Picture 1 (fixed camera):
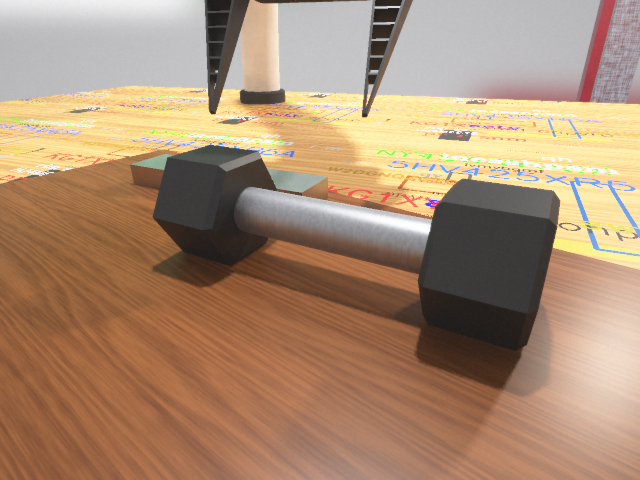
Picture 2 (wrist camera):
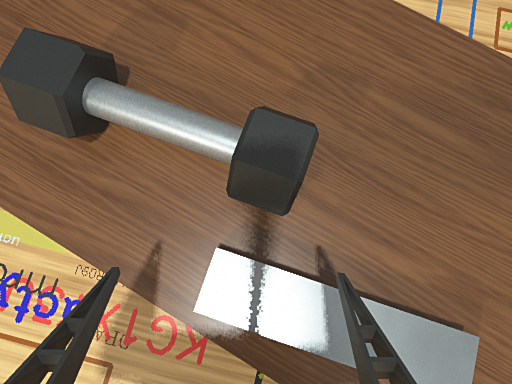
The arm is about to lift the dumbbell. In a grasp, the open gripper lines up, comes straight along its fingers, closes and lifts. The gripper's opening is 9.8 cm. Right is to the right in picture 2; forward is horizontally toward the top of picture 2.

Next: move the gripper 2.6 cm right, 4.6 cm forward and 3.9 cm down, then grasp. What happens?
It slips out of the fingers as they lift.
